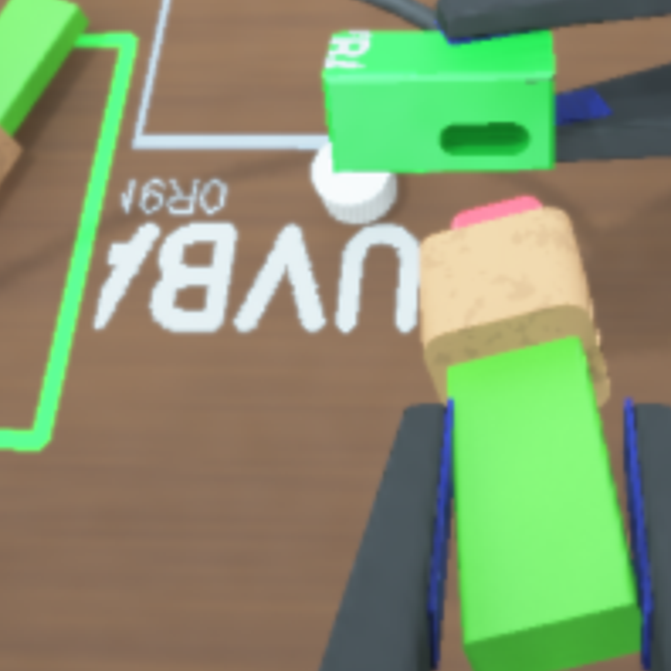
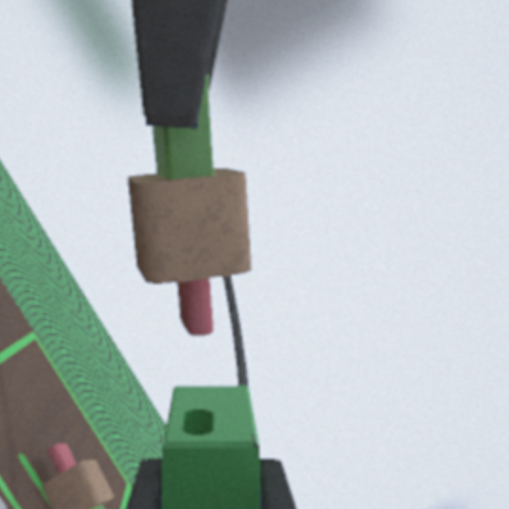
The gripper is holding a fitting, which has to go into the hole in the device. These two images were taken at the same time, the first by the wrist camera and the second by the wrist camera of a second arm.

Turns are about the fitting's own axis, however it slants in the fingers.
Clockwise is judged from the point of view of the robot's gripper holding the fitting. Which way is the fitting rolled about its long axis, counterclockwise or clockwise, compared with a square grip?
Counterclockwise
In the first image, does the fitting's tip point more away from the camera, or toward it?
Away
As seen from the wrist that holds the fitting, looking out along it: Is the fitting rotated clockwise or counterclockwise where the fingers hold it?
Counterclockwise
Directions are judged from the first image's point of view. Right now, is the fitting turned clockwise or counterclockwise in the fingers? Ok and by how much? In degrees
12.1° counterclockwise
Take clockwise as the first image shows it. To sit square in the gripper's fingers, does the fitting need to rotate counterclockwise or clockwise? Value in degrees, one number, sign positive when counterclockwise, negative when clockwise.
-12.1
